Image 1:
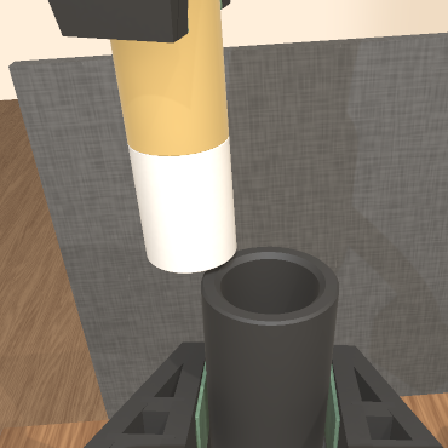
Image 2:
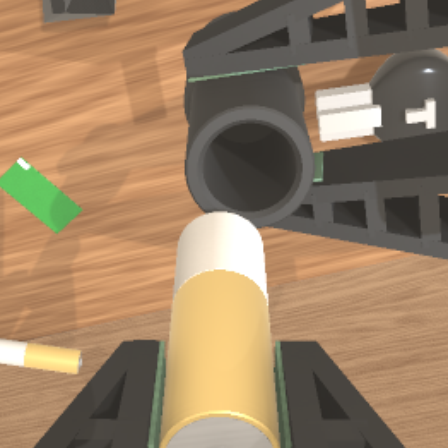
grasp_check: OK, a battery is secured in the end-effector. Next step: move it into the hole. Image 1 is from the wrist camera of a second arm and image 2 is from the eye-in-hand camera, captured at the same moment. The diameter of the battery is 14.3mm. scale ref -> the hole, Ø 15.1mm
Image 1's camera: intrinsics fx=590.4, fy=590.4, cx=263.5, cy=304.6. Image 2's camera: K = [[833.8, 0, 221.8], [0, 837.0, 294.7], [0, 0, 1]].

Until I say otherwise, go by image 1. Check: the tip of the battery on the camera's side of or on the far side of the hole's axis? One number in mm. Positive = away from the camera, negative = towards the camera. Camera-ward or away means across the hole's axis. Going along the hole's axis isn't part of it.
8

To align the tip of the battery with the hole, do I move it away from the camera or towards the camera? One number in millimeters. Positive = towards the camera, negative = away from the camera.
8

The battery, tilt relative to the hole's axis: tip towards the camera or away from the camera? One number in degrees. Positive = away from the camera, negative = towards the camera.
-0.7

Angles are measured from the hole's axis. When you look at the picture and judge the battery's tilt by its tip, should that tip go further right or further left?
The tip should go further left.

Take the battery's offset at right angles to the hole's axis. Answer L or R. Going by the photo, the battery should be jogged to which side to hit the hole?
R

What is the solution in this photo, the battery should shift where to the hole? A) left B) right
B

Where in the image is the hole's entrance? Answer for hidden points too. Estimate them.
(270, 280)

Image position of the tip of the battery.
(192, 251)

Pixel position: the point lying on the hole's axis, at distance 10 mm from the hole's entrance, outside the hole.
(271, 221)

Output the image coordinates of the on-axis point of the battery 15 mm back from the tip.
(181, 161)

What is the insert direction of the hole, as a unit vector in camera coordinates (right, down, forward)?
[-0.01, 0.81, 0.59]

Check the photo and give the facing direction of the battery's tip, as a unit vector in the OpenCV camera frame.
[0.03, 0.81, 0.58]

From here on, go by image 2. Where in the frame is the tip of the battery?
(220, 249)

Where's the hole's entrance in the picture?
(249, 170)

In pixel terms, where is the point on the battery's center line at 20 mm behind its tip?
(220, 316)

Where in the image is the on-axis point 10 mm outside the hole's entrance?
(251, 195)

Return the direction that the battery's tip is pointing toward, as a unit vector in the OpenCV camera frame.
[0.00, -0.53, 0.85]

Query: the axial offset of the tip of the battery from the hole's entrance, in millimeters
1

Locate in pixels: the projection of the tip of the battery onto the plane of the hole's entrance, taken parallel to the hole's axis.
(220, 247)

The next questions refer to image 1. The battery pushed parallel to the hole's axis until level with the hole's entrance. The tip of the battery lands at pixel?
(192, 254)

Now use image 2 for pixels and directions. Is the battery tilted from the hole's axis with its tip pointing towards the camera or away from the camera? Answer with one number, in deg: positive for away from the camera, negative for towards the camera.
-2.5

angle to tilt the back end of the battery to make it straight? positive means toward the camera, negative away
+2.5°

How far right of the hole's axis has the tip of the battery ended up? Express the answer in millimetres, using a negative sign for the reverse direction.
-5

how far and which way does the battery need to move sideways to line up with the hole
5 mm right
